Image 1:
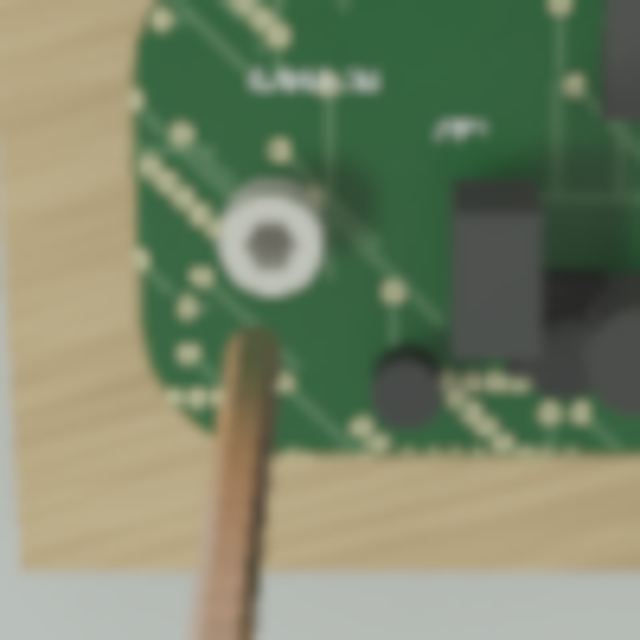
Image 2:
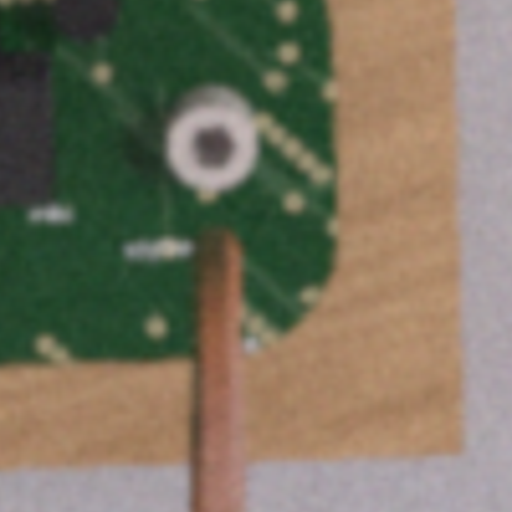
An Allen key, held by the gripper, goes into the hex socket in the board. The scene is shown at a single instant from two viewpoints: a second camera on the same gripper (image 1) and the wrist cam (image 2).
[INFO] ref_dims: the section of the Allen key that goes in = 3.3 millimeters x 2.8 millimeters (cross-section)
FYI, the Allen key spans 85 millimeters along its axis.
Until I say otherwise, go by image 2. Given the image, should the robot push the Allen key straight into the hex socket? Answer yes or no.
Yes. It's lined up and straight, so push it straight in.
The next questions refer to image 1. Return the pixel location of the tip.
[255, 347]
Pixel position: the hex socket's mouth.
[271, 246]
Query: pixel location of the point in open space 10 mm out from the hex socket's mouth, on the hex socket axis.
[265, 291]
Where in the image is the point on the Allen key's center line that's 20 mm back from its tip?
[242, 465]
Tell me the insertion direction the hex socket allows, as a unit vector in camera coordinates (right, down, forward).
[0.00, -0.44, 0.90]
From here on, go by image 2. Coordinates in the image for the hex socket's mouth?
[212, 147]
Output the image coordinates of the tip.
[215, 245]
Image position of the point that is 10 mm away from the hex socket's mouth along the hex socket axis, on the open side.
[212, 190]
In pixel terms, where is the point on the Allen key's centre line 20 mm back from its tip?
[216, 349]
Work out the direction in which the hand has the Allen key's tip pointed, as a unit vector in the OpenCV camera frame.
[0.04, -0.26, 0.96]
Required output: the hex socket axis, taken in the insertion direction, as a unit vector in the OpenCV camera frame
[0.04, -0.26, 0.96]
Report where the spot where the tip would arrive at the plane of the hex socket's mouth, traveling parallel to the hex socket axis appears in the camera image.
[214, 149]
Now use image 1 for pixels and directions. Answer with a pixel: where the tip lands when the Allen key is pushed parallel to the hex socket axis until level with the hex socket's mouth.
[268, 244]
